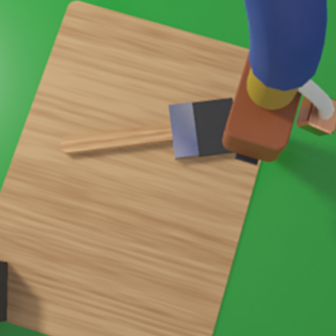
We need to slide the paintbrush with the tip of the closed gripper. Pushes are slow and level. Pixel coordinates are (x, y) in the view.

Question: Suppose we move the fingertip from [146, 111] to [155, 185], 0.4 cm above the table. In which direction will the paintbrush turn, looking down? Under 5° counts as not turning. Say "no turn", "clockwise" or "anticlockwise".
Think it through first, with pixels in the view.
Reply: In the view, it goes mostly down.
The center of mass is at [171, 132].
The push's line passes left of the center of mass.
Pushing down, left of the center of mass, turns it counterclockwise.
Answer: anticlockwise
